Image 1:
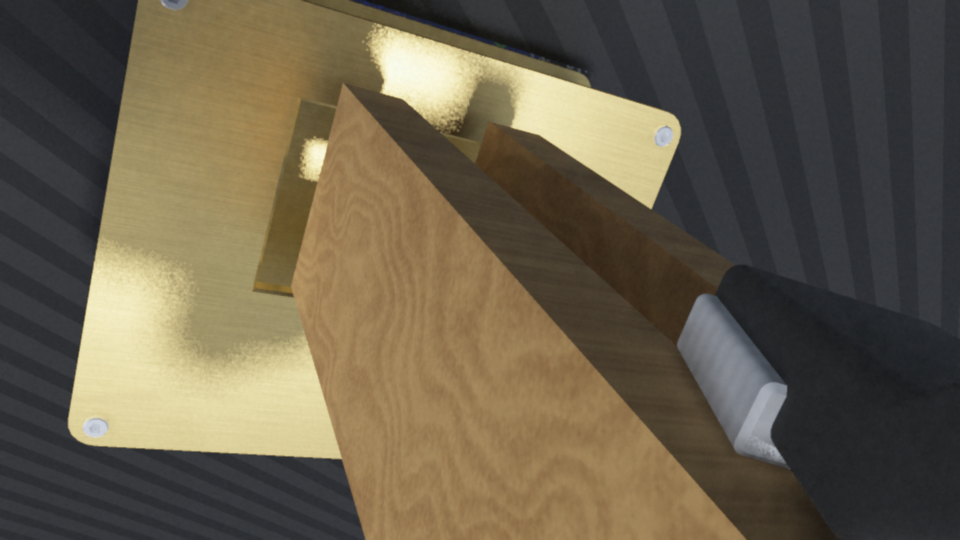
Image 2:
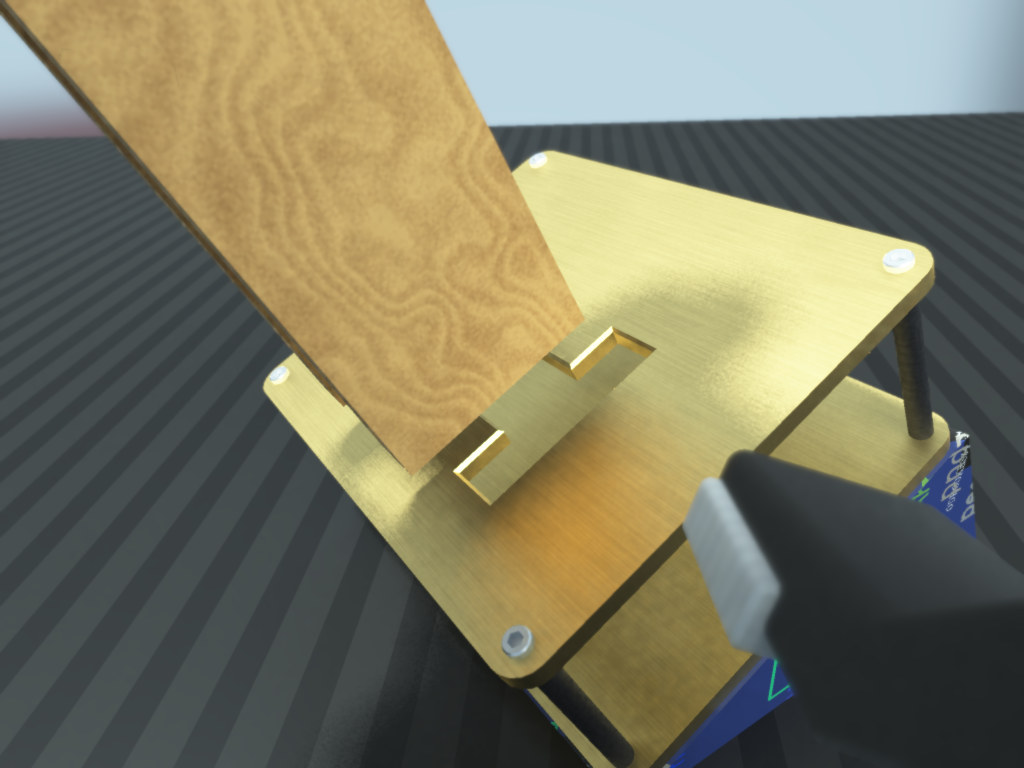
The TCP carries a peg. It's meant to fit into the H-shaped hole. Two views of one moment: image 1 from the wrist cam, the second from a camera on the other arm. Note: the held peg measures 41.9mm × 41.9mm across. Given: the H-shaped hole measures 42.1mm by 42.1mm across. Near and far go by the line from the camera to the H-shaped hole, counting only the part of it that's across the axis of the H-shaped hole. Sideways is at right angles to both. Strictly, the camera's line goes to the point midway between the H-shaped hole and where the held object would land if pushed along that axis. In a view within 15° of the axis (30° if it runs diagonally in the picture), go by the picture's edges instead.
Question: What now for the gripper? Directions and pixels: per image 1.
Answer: Shift the peg 6.3 mm left and 6.0 mm down in the image. Then push it straight in.
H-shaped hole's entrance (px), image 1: (374, 217)
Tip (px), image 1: (416, 209)
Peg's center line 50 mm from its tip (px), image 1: (505, 325)
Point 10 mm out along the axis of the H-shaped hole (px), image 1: (384, 234)
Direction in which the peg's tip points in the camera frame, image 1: [-0.33, -0.41, 0.85]
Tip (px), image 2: (443, 354)
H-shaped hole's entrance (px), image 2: (511, 381)
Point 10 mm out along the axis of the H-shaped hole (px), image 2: (490, 347)
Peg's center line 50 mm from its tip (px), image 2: (292, 136)
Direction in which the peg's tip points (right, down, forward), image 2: [0.41, 0.65, 0.63]
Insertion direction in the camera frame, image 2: [0.41, 0.65, 0.63]
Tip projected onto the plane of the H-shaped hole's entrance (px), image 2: (473, 398)
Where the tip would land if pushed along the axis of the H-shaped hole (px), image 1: (400, 188)
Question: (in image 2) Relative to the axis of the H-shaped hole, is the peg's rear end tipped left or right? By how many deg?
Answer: 0°
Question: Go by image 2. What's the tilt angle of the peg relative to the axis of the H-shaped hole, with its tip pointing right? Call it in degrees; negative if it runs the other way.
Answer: 0
